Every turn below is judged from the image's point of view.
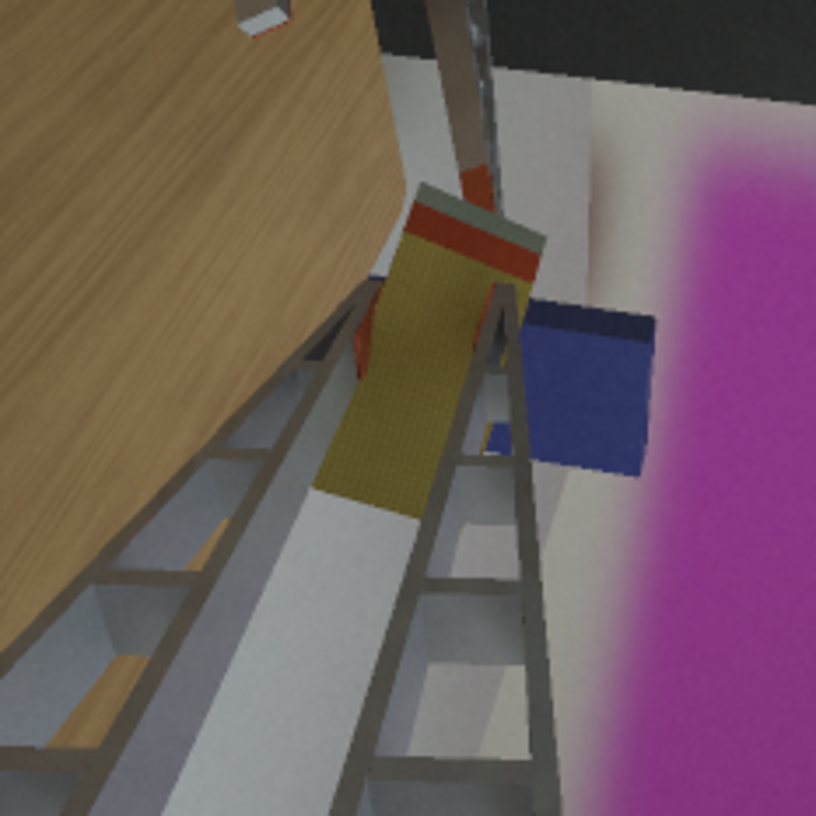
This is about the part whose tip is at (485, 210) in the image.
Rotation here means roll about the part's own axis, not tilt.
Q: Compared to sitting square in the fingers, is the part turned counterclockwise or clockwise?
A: Clockwise
